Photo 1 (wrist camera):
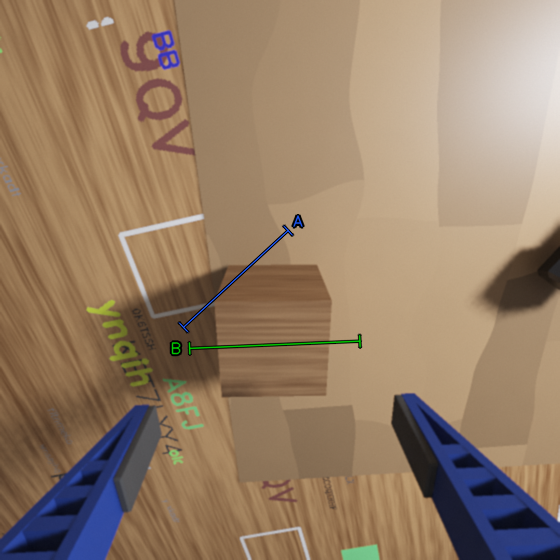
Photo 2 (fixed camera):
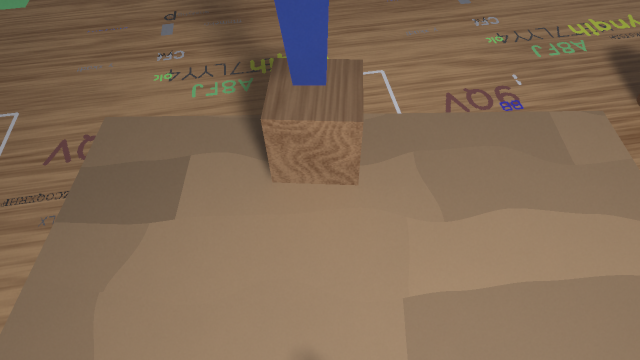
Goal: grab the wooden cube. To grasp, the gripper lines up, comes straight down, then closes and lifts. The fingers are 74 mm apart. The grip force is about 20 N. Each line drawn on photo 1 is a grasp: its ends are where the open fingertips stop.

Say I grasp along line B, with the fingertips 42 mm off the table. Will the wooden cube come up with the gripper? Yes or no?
Yes
